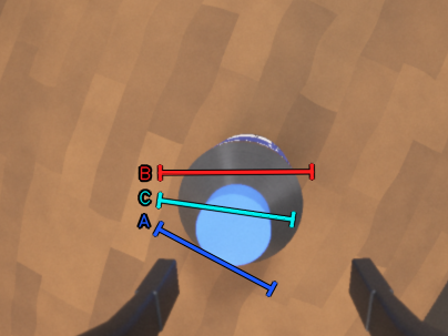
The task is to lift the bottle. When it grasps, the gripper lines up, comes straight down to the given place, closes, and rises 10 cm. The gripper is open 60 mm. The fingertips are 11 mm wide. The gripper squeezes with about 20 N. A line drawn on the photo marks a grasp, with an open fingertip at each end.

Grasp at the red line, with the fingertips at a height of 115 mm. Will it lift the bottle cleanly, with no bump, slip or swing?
No.
